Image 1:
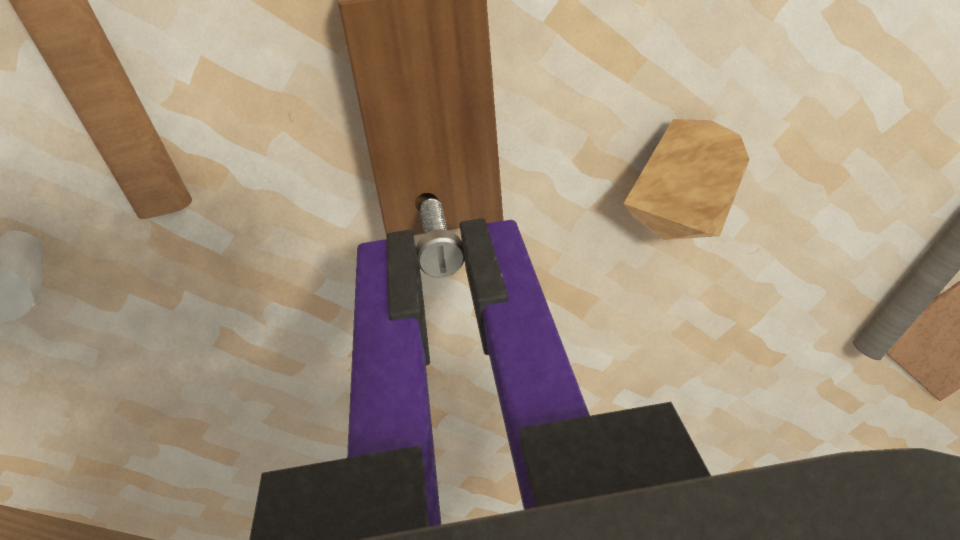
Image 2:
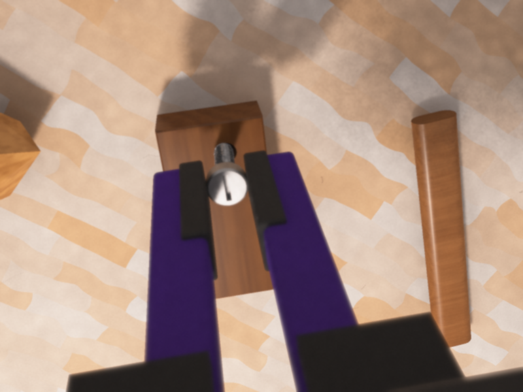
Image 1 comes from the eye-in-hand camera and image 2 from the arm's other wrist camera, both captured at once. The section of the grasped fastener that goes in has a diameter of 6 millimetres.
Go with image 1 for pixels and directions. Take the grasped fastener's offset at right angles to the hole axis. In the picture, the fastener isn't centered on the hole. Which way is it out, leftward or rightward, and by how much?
Rightward, 0.9 mm

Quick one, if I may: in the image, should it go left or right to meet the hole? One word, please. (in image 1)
left

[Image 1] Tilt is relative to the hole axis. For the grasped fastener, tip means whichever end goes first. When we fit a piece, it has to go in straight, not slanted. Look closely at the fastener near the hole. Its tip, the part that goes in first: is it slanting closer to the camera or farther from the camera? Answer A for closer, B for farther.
B

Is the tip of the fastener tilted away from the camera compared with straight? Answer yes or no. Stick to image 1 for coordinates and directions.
yes

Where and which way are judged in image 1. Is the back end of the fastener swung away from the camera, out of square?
No

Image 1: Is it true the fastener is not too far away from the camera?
No

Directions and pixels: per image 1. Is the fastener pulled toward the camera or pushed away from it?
pushed
